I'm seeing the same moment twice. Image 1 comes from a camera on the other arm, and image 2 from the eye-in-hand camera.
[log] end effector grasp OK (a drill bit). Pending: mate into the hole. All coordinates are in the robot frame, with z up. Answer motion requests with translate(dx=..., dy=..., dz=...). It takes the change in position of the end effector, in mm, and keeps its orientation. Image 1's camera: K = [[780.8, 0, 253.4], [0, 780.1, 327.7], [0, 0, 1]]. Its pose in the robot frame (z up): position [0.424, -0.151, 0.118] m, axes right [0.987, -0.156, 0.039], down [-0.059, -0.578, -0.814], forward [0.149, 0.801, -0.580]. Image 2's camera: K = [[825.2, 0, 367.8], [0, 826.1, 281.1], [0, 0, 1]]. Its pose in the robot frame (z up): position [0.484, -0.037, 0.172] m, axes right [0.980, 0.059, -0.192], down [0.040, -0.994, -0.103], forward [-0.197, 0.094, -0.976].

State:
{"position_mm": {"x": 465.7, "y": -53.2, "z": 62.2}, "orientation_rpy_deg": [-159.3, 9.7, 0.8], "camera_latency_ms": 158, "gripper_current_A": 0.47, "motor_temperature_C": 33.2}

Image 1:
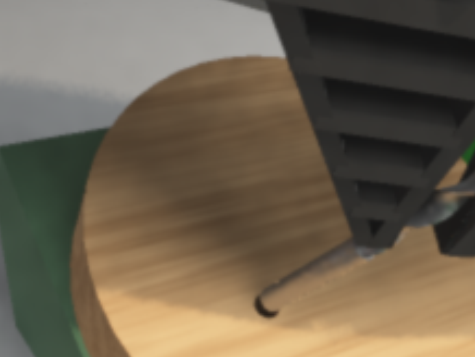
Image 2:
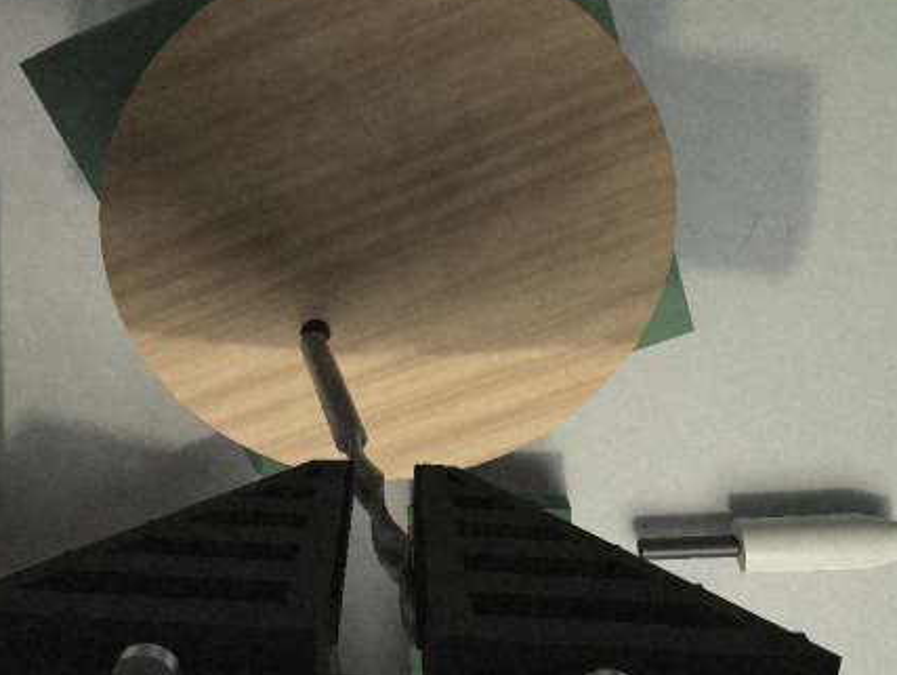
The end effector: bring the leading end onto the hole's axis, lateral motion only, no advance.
translate(dx=0.5, dy=0.2, dz=0.0)
